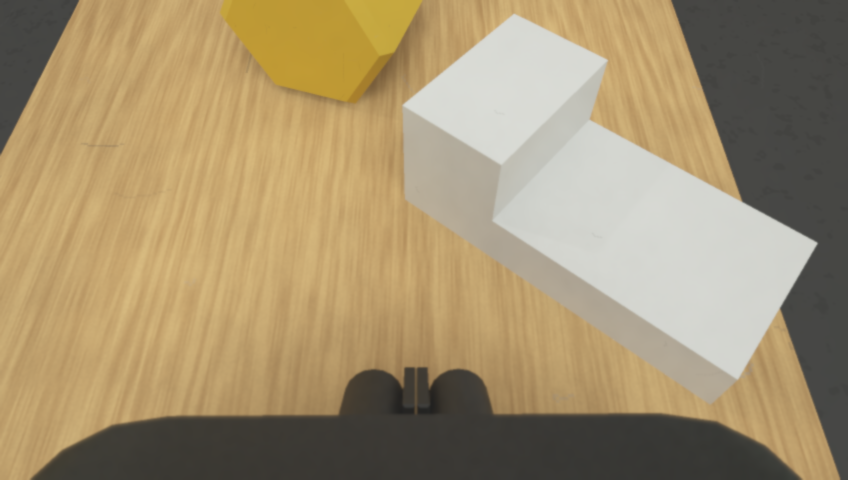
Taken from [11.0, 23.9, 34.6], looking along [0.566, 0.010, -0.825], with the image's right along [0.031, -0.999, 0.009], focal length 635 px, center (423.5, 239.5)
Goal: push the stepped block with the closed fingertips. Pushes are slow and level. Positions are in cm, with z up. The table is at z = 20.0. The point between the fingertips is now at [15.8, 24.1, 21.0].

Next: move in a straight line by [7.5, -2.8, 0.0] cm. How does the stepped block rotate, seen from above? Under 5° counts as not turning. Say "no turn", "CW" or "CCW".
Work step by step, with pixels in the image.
The push goes from [416, 411] to [524, 157].
In the image, it goes mostly up.
The center of mass is at [568, 188]. Projected to the push's height, it's at [566, 195].
The push's line passes left of the center of mass.
Pushing up, left of the center of mass, turns it clockwise.
Answer: CW

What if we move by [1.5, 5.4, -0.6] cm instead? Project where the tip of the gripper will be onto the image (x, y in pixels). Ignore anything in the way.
[192, 350]
